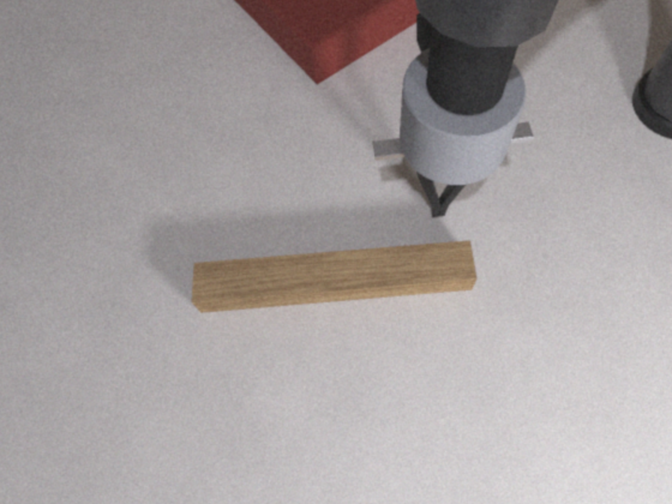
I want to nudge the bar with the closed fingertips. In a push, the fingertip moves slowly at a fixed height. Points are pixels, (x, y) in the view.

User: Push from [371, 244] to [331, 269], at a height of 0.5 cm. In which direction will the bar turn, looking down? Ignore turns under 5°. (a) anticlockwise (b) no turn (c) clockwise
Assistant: b
